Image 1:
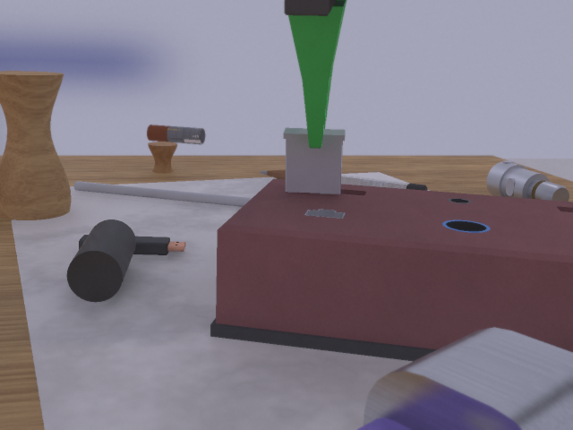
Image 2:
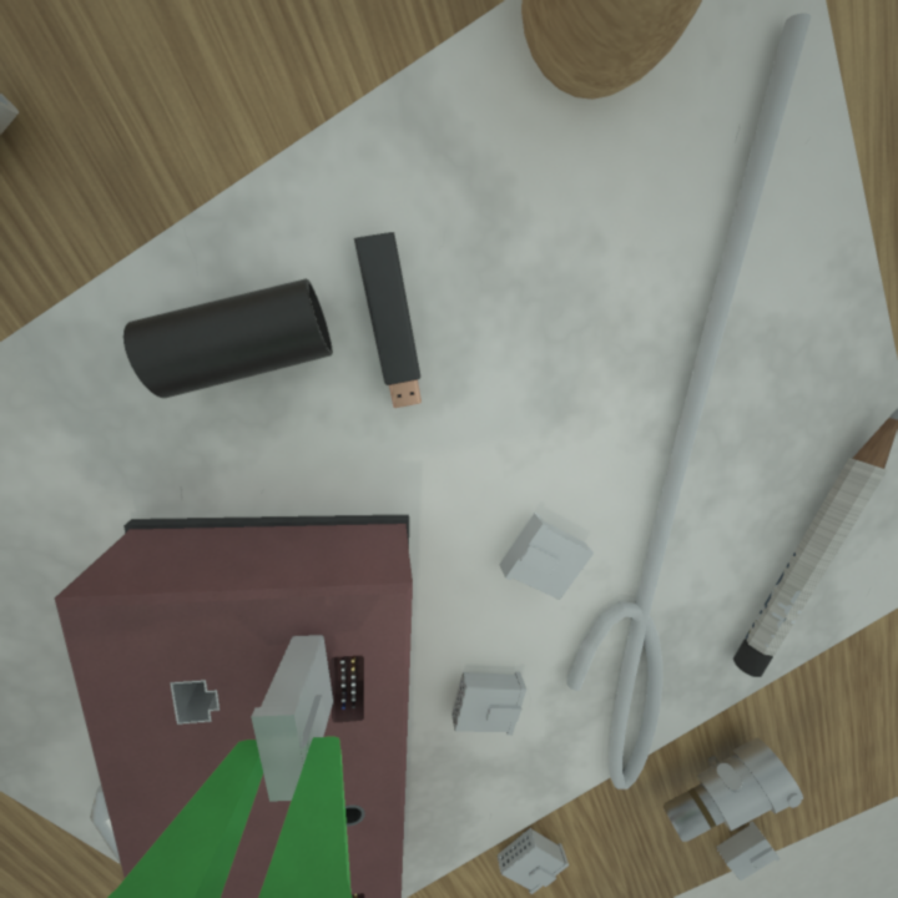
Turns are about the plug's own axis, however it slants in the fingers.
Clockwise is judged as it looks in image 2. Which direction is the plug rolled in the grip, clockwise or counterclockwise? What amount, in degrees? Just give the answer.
counterclockwise, 1°
